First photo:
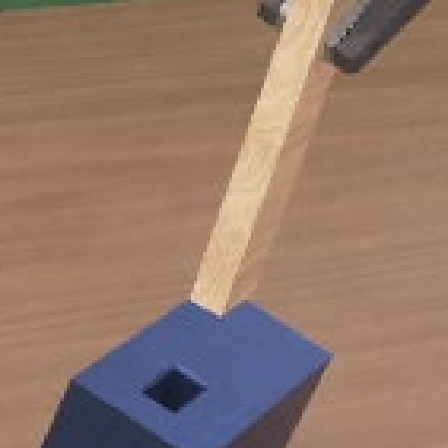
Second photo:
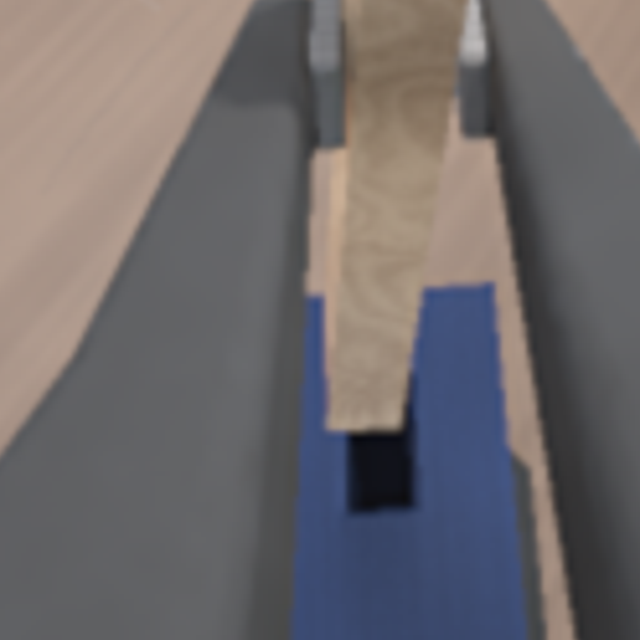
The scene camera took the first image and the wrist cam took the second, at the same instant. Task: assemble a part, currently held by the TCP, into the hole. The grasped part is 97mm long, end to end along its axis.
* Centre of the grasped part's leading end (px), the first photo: (222, 296)
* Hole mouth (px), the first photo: (175, 387)
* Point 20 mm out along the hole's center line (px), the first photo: (209, 313)
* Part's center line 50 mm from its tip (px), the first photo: (298, 81)
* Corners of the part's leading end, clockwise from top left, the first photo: (189, 299), (223, 276), (253, 293), (221, 317)
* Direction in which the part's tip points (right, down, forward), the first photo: [-0.36, 0.77, 0.53]
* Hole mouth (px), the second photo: (377, 440)
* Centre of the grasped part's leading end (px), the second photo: (361, 357)
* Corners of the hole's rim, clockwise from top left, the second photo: (342, 378), (407, 373), (414, 505), (346, 510)
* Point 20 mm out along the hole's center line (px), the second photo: (370, 374)
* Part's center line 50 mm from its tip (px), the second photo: (386, 122)
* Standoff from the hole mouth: 25.0 mm
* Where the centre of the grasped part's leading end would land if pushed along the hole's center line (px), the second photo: (371, 441)
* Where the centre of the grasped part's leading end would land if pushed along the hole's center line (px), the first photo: (178, 389)

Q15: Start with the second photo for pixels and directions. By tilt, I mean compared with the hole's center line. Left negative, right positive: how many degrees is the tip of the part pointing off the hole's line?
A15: -5°

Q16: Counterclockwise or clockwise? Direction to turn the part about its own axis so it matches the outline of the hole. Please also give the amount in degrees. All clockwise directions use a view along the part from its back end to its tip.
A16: 0°

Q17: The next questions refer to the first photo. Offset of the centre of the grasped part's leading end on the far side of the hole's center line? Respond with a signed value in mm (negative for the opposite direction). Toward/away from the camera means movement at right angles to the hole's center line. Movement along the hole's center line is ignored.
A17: -0.2

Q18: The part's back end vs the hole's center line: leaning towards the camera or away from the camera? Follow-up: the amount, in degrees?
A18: Away, 1°

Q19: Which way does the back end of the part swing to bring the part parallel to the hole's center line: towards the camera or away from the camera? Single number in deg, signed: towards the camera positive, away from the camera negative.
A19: 1
